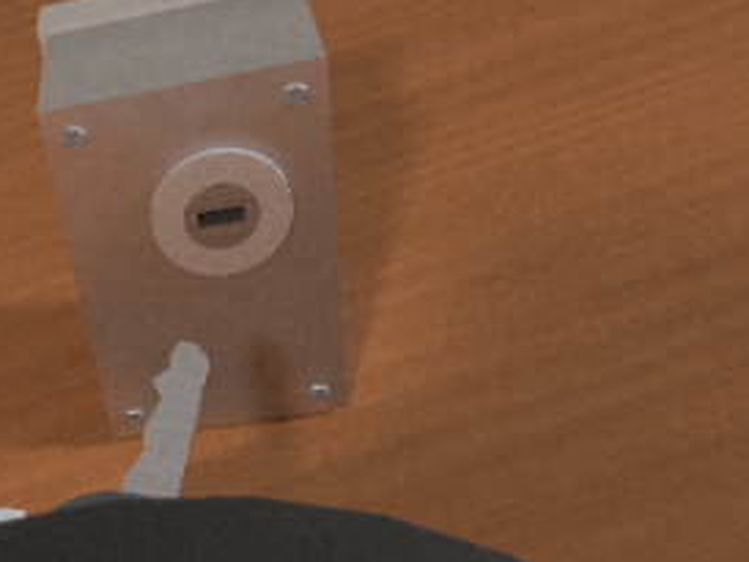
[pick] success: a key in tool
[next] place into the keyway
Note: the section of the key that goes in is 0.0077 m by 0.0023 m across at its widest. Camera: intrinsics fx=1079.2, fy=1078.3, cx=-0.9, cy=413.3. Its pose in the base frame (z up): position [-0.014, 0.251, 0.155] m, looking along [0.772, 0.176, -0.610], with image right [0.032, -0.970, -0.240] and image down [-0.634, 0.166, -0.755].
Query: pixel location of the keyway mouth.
(221,216)

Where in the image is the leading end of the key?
(186,347)

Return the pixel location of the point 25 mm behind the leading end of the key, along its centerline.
(156,465)

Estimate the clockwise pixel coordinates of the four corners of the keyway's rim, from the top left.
(197,213), (244,205), (246,219), (199,227)

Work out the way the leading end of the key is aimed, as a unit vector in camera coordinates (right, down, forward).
[0.28, -0.70, 0.65]

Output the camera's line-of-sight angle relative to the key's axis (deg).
43 degrees

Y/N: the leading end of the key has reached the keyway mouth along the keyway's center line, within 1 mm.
No

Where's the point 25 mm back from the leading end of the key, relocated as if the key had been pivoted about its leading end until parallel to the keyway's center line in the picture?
(195,455)

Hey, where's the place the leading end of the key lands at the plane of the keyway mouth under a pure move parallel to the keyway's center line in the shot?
(176,223)

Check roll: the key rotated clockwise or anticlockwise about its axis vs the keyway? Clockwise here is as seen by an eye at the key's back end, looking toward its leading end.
Clockwise

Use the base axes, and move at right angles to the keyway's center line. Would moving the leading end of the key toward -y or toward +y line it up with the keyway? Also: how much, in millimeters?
-y, 8.2 mm

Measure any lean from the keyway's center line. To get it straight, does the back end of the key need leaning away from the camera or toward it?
Toward the camera

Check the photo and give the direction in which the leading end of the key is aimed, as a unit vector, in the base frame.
[0.96, -0.28, 0.07]

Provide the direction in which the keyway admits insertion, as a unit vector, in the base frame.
[1.00, -0.05, 0.00]

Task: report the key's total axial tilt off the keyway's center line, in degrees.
14 degrees
